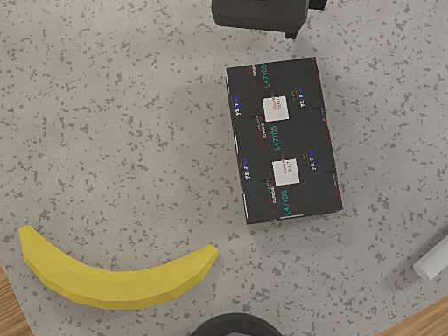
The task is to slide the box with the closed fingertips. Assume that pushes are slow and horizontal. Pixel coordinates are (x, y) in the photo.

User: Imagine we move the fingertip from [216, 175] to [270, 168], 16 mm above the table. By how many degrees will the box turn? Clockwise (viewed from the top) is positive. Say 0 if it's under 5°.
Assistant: -14
